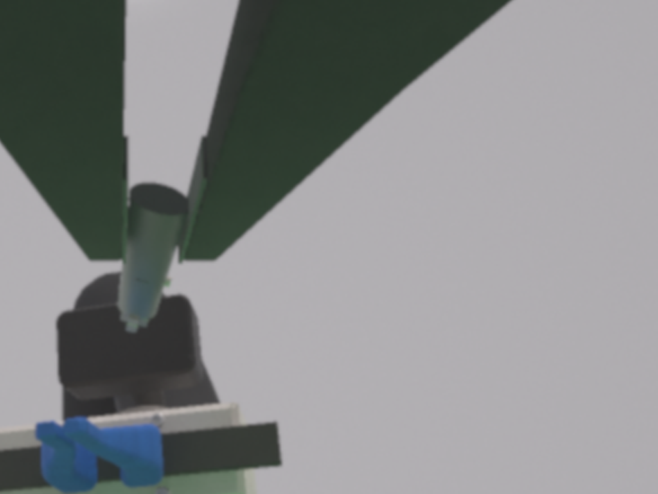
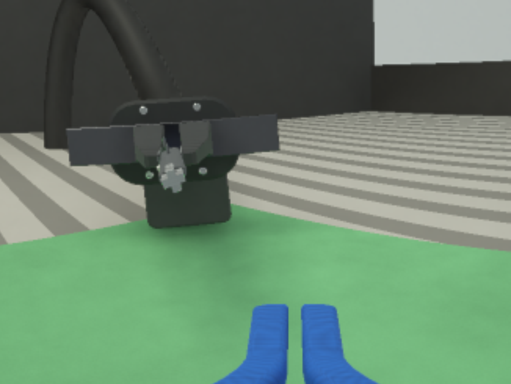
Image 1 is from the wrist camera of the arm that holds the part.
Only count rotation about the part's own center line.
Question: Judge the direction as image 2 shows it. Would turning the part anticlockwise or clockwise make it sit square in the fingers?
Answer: Clockwise

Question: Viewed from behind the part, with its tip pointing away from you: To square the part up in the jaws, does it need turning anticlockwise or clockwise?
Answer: Anticlockwise
